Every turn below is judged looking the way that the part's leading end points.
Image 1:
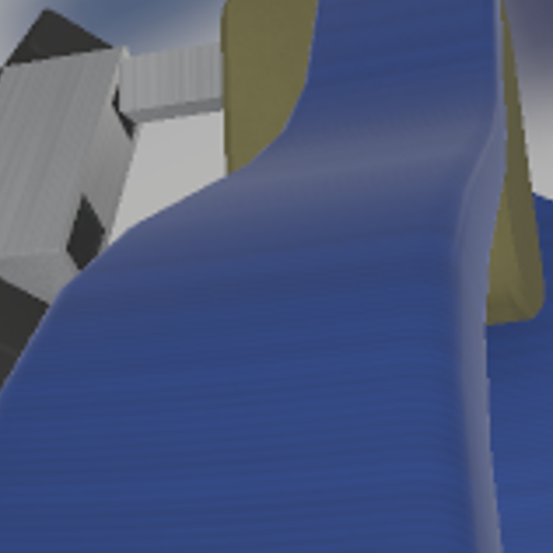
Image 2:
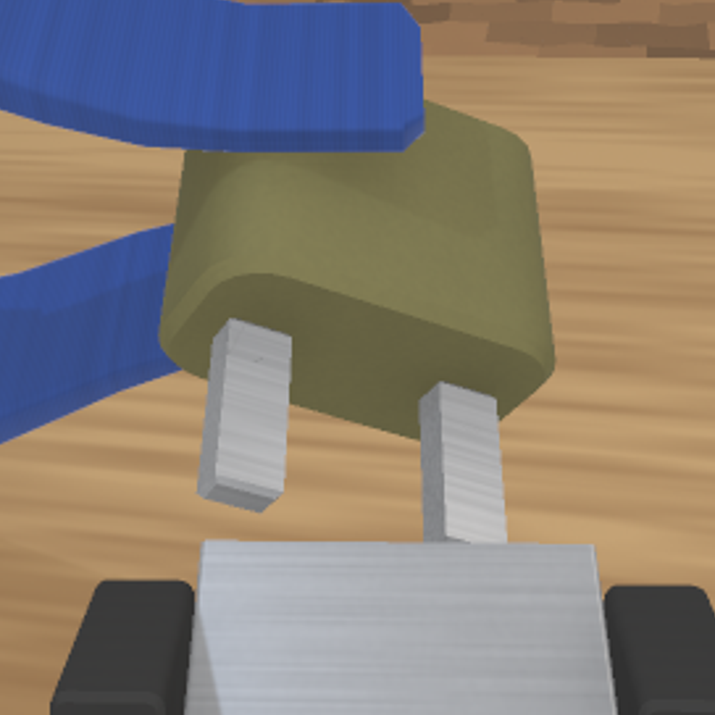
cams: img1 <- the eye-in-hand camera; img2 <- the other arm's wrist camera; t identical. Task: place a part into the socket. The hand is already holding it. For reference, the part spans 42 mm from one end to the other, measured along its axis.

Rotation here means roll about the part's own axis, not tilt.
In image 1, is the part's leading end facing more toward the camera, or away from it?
Away
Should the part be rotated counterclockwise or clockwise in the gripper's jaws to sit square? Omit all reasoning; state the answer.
Clockwise
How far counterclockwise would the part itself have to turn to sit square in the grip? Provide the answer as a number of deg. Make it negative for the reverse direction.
-29
